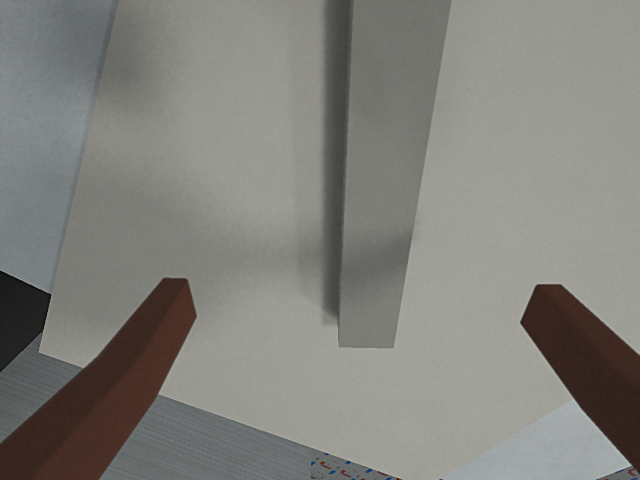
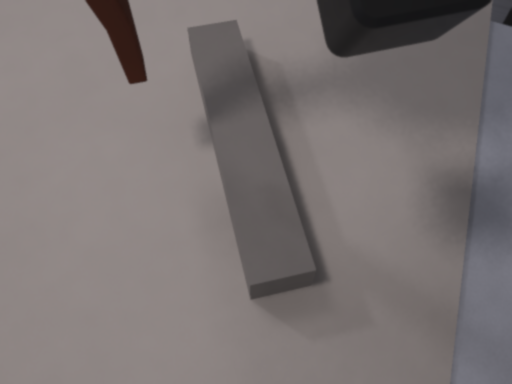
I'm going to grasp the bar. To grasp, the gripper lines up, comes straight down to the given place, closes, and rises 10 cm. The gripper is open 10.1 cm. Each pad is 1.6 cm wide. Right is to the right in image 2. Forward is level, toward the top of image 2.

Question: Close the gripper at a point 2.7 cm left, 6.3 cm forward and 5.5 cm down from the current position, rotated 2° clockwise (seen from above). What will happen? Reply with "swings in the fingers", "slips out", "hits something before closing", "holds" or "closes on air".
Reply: holds
